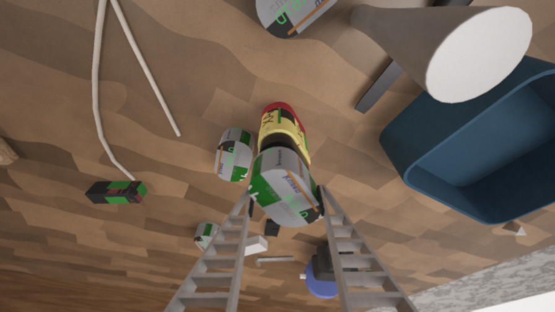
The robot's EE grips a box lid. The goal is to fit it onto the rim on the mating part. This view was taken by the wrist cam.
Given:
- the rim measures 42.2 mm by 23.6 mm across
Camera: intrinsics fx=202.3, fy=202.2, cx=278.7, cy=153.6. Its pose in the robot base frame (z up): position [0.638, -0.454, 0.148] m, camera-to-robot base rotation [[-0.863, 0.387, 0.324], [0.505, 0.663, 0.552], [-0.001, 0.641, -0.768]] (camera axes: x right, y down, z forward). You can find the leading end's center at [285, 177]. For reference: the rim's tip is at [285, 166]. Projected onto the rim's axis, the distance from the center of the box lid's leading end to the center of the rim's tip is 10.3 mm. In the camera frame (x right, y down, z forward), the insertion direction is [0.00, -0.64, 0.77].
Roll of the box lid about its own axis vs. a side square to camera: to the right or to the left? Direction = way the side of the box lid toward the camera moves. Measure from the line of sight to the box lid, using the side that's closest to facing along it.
Left
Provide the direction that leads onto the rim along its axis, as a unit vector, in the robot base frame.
[0.00, 0.00, -1.00]
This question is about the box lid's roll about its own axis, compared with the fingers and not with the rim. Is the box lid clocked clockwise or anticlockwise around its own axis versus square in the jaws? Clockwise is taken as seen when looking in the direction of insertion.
Anticlockwise
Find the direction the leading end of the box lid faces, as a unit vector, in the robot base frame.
[0.03, 0.07, -1.00]
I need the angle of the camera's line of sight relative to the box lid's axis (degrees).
42 deg
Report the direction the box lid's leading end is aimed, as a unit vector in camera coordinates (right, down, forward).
[0.01, -0.58, 0.81]
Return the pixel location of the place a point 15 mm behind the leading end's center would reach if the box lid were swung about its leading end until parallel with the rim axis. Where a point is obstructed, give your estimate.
[286, 196]
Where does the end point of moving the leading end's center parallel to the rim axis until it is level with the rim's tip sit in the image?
[285, 166]
